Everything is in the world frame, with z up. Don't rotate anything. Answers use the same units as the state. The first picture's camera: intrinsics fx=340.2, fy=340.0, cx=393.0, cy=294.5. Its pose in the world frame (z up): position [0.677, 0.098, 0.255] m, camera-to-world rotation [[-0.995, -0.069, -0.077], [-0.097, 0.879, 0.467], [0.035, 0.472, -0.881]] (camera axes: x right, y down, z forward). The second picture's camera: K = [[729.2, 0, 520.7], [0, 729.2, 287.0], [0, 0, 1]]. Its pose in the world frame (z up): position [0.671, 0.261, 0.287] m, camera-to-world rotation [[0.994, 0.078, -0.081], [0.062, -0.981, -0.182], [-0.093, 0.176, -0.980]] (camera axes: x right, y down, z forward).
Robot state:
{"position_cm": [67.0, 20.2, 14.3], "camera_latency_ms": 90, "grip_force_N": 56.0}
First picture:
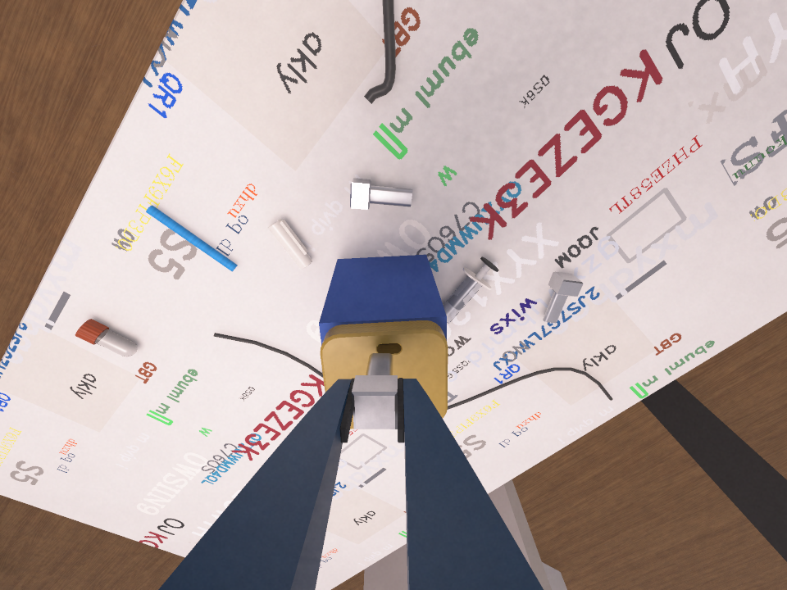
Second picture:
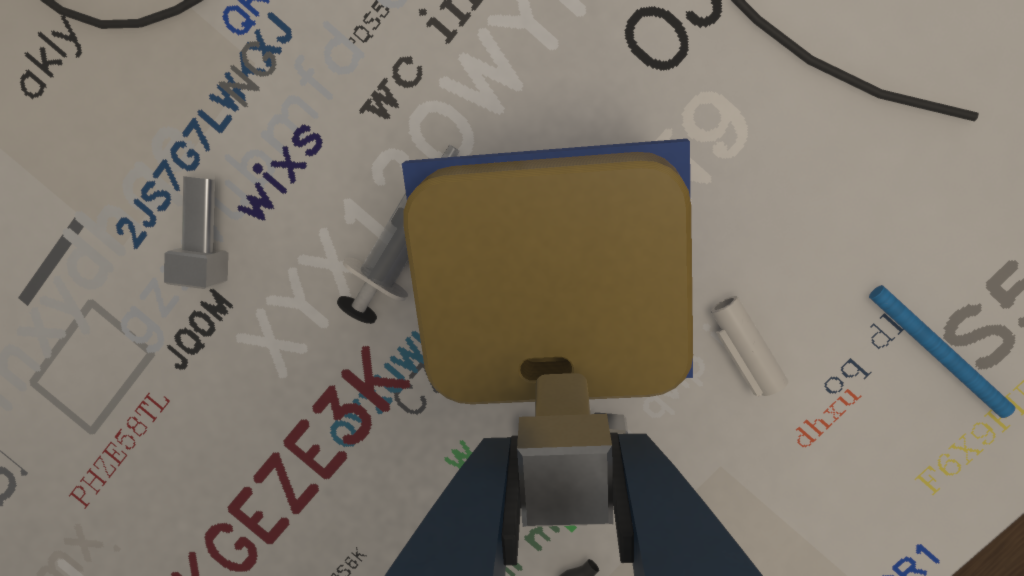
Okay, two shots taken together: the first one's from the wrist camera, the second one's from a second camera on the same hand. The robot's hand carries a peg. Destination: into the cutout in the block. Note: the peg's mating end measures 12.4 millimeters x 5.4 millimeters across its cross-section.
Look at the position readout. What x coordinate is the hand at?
67.0
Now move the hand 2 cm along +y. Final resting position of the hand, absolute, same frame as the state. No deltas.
[67.0, 22.2, 14.3]
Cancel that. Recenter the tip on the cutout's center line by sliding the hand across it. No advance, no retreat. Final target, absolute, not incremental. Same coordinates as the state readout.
[66.6, 20.1, 14.3]
